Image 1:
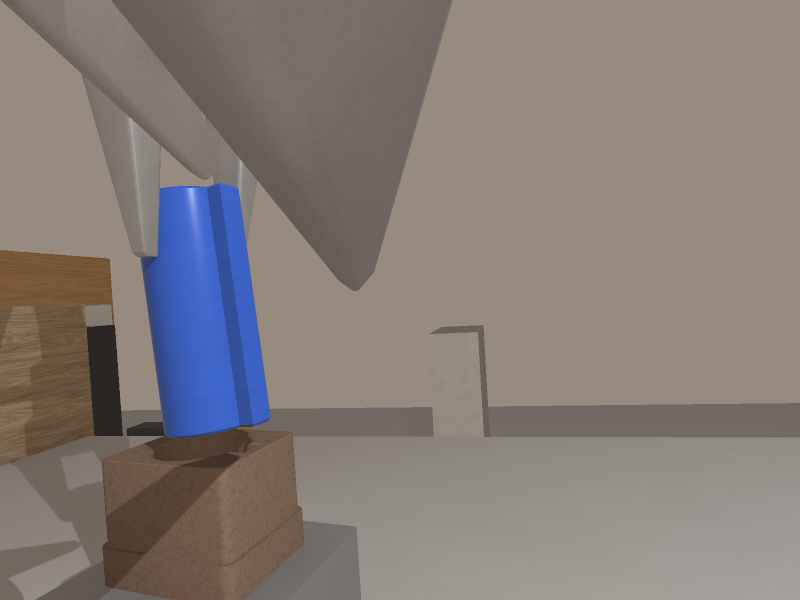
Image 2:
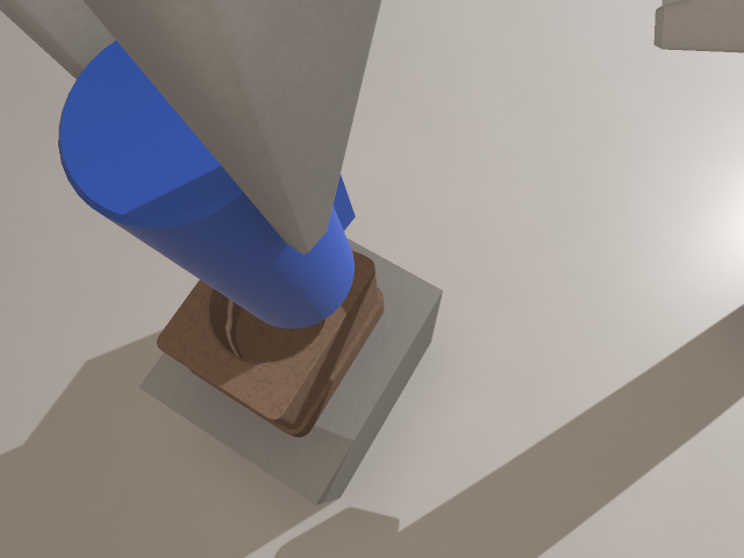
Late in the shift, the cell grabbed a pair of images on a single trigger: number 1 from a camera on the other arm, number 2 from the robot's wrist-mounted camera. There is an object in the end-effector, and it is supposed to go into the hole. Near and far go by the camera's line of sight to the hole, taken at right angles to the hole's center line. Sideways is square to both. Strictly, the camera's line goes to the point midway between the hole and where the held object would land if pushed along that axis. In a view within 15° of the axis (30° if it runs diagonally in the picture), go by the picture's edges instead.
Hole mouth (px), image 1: [202, 444]
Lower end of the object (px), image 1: [216, 425]
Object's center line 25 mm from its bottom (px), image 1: [208, 370]
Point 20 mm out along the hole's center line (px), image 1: [199, 402]
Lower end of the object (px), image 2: [295, 270]
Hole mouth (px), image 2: [267, 303]
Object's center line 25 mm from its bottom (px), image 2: [277, 248]
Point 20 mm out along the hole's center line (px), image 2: [254, 285]
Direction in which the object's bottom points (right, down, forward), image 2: [0.10, 0.25, 0.96]
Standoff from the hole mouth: 11 mm
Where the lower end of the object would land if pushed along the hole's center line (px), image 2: [300, 280]
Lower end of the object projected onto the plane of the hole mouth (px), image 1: [217, 450]

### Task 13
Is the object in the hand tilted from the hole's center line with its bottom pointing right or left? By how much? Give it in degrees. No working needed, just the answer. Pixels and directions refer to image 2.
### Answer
5° right

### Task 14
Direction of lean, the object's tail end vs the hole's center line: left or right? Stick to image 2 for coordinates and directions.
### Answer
Left

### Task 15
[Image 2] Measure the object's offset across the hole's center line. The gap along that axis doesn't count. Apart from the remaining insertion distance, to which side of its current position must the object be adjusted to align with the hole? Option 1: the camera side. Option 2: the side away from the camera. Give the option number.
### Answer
1

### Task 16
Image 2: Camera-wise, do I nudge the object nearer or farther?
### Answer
nearer

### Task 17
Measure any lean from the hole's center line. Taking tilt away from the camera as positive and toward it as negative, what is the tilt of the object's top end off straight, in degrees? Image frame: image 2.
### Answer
-2°

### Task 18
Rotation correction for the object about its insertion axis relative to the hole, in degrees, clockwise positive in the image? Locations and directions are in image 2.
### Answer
-7

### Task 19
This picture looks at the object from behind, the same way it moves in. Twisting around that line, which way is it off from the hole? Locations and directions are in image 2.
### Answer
Clockwise.

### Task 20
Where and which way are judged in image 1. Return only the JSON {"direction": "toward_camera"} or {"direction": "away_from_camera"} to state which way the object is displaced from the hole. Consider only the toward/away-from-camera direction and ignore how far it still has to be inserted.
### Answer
{"direction": "toward_camera"}
